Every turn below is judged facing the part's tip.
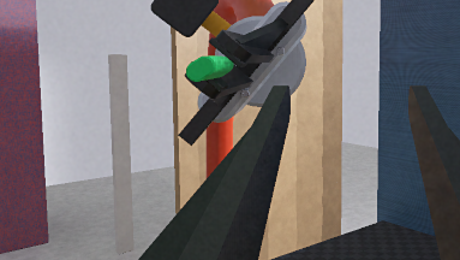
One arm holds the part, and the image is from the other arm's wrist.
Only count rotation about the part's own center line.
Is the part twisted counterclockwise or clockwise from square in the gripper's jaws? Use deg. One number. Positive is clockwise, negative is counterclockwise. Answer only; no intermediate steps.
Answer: 17
